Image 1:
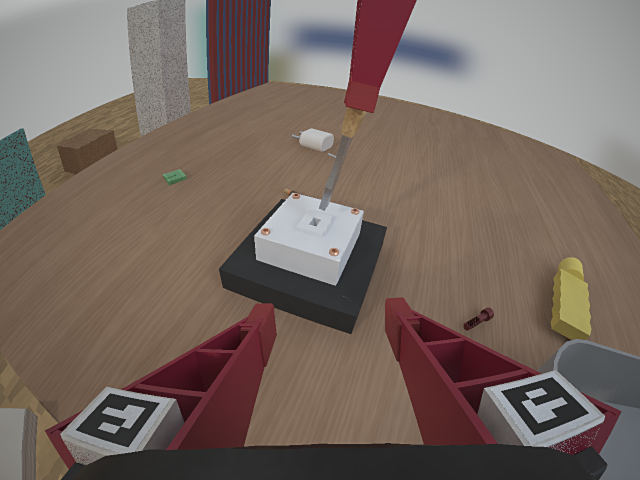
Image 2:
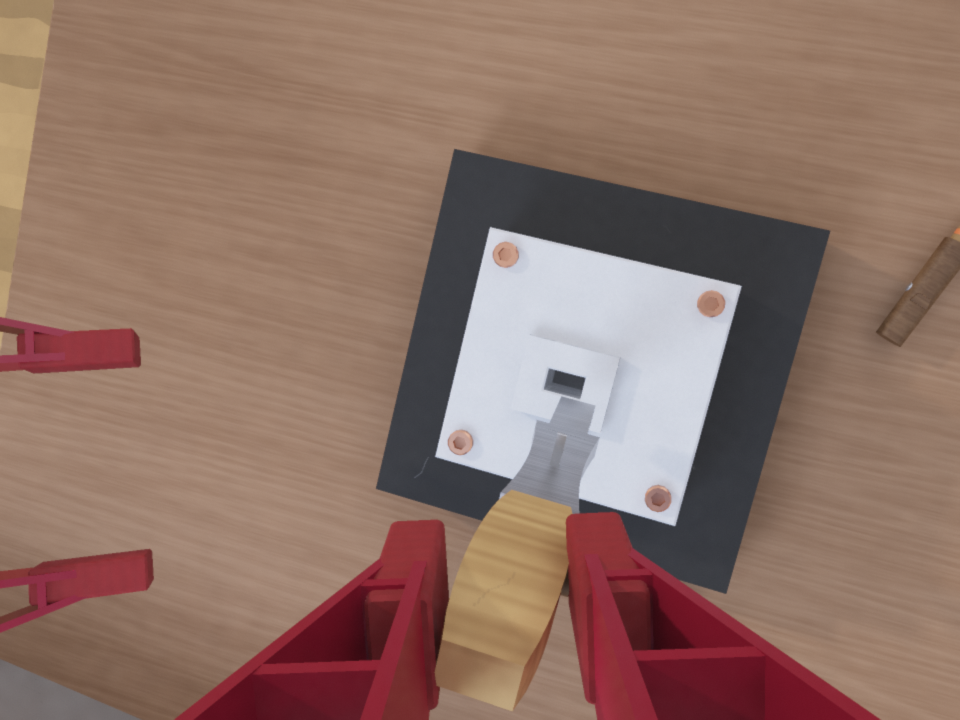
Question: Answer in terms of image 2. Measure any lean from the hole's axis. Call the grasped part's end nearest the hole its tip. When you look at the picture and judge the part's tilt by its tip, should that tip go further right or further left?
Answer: The tip should go further left.

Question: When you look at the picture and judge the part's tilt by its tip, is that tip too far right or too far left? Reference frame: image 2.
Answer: The tip is too far right.

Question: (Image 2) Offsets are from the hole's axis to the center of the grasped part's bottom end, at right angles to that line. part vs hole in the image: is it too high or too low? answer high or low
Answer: low

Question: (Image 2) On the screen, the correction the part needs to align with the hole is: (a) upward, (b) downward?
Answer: (a) upward

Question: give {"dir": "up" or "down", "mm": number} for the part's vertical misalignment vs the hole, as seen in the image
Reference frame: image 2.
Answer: {"dir": "down", "mm": 4.5}

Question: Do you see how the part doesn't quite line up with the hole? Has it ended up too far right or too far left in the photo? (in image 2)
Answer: It's ended up too far right.

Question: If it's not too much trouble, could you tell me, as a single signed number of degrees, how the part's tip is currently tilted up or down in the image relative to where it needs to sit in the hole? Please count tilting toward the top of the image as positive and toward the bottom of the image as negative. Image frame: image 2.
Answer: +11°

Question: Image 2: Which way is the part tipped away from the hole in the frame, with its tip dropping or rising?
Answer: rising

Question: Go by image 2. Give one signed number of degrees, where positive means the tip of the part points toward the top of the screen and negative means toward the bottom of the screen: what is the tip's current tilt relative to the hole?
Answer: 11

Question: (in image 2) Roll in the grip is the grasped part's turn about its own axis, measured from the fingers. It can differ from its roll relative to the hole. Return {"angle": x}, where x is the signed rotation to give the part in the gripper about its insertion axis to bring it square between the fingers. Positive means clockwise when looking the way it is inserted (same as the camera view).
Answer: {"angle": -15}

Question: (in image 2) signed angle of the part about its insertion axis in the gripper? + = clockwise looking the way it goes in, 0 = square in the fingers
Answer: +15°
